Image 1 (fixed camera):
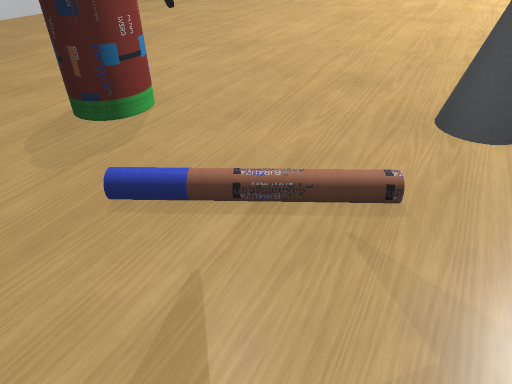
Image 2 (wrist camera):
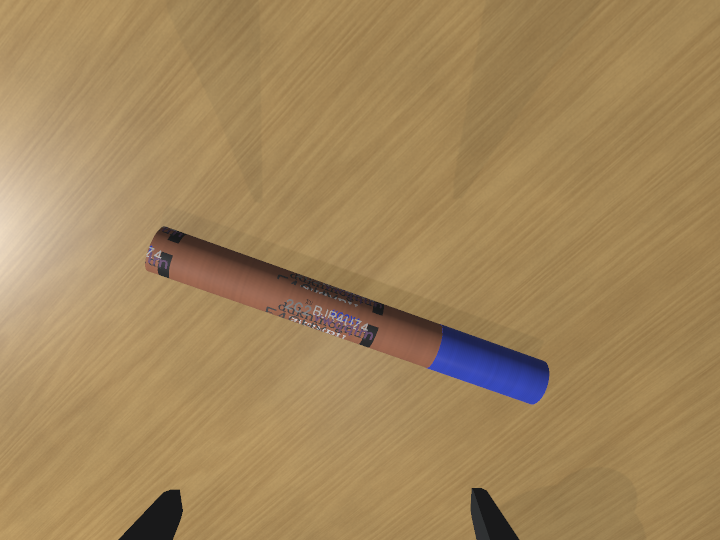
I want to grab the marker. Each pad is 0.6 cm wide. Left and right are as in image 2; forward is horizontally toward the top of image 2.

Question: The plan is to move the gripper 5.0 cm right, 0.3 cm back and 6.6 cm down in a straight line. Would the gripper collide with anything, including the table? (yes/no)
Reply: no
